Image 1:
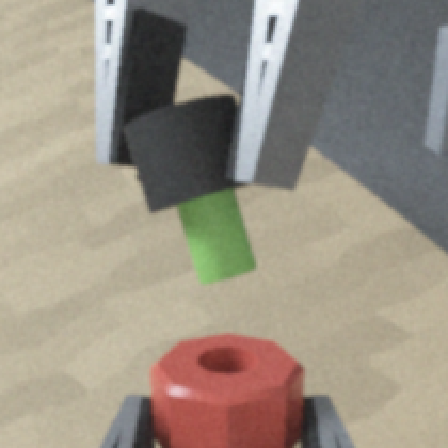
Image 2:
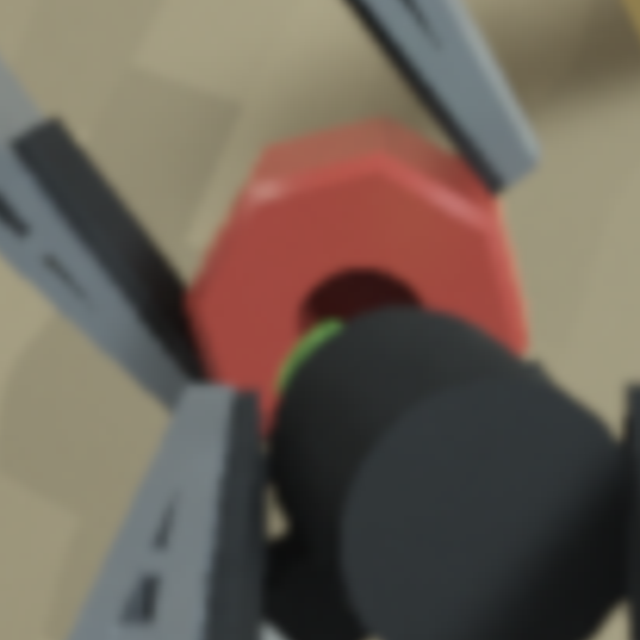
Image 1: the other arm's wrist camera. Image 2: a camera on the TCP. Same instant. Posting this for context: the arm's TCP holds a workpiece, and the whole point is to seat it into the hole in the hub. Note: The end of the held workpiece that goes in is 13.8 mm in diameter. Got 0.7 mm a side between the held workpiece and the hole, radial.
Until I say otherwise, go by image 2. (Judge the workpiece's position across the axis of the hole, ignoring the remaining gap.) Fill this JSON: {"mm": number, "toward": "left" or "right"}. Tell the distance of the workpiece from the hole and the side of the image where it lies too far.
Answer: {"mm": 1.7, "toward": "left"}

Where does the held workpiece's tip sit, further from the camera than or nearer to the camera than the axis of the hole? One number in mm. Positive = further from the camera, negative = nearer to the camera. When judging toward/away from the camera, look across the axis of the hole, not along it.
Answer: -1.3

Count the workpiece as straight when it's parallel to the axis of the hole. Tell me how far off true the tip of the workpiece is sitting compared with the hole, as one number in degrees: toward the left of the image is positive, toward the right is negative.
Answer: 21°

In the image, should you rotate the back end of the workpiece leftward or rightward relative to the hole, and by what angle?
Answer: Leftward, 21°
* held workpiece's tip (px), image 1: (228, 276)
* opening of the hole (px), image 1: (227, 360)
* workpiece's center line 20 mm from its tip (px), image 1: (204, 193)
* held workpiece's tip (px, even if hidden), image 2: (340, 386)
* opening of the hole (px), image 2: (362, 333)
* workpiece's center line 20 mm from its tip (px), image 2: (412, 455)
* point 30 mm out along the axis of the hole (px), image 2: (352, 425)
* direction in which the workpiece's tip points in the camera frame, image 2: [-0.38, -0.34, 0.86]
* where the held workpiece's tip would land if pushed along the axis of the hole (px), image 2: (348, 319)
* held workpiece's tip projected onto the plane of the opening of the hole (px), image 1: (228, 363)
